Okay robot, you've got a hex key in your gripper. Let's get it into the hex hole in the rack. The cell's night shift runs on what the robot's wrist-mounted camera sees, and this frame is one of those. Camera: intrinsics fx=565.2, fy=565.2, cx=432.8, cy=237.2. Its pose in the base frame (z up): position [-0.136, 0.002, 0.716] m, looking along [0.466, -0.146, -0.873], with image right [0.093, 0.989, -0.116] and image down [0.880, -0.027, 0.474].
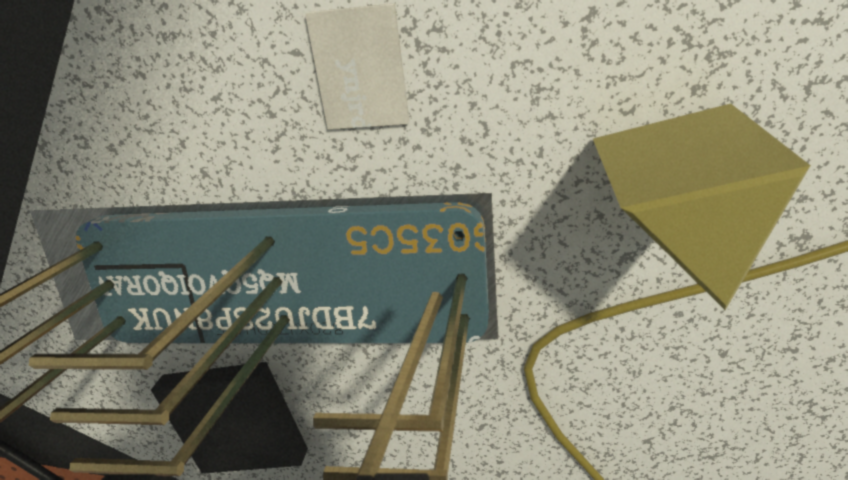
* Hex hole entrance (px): (458, 236)
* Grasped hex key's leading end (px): (436, 296)
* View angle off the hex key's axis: 36 degrees
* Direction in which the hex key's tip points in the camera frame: [0.22, -0.46, 0.86]
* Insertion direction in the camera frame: [0.13, -0.36, 0.92]
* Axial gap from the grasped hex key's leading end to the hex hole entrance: 0.0378 m
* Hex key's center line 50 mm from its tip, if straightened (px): (398, 442)
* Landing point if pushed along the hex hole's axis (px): (451, 238)
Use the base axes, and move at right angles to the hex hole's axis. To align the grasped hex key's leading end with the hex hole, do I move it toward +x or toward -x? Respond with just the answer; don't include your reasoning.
-x
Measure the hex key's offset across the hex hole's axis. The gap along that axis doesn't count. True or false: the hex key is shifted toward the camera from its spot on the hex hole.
False
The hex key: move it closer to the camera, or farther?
Closer
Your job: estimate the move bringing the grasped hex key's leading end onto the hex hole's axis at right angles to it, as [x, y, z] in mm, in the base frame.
[-0.7, 2.1, -0.1]
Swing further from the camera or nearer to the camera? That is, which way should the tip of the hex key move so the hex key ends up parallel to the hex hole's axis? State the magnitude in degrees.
Further, 8 degrees
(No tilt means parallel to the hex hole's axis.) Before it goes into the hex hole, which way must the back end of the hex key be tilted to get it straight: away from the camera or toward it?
The back end must be tilted 8° toward the camera.
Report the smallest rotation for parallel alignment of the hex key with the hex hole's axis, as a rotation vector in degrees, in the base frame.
[-6, -6, -1]
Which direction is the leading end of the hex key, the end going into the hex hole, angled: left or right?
right
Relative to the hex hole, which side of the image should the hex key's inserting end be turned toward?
Left
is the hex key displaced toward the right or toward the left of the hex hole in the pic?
toward the left
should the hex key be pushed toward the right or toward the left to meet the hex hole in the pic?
toward the right
